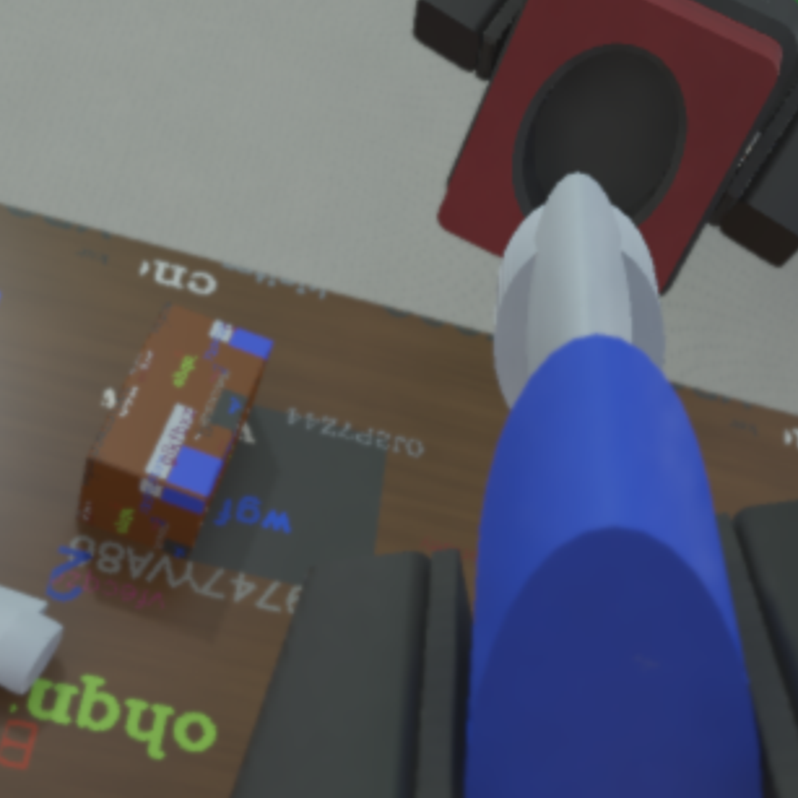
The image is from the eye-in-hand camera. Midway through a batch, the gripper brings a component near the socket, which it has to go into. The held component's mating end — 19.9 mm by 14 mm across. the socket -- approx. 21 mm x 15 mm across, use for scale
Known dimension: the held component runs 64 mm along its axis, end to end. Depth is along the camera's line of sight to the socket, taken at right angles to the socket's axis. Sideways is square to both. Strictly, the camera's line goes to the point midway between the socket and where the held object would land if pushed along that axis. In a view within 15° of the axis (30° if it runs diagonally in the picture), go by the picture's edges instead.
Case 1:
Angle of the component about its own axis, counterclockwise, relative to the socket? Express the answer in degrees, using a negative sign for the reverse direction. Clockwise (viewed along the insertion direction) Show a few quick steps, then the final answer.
Across its tip, its midline runs from [501, 299] to [651, 295]
Matched to the socket, that would run from [507, 270] to [643, 324]
So it's rolled about 25° counterclockwise
=> 25

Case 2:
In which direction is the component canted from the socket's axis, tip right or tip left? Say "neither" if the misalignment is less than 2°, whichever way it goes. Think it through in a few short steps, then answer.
Tip at [575, 297]
50 mm back along its center line: [599, 665]
If it were straight, that would be at [423, 622]
The difference has a component of 175.6 px right
At about 17.2 px/mm, that's 175.6 / 17.2 = 10.2 mm
Its rear end leans asin(10.2 / 50) = 12° that way, so its tip points left
=> Left

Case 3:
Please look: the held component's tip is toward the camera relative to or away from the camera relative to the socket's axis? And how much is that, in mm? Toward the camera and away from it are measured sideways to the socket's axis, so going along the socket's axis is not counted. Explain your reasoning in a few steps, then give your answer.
Tip at [575, 297], socket at [597, 150]
Gap along the axis ≈ 27.9 mm
Pushed straight in, it lands at [623, 195]
Its miss has a component of 28.8 px away from the camera
Scale that way ≈ 9.29 px/mm
Offset = 28.8 / 9.29 = 3.1 mm
=> Away, 3.1 mm

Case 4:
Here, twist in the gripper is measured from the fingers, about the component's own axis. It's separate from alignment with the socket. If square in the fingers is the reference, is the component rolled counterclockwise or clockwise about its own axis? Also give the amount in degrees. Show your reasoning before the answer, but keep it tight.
Across its tip, its midline runs from [501, 299] to [651, 295]
Square in the fingers, that would run from [501, 307] to [650, 287]
So it's rolled about 7° clockwise
=> Clockwise, 7°
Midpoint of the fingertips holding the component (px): [587, 594]
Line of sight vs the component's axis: 25°
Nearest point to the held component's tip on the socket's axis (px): [543, 245]
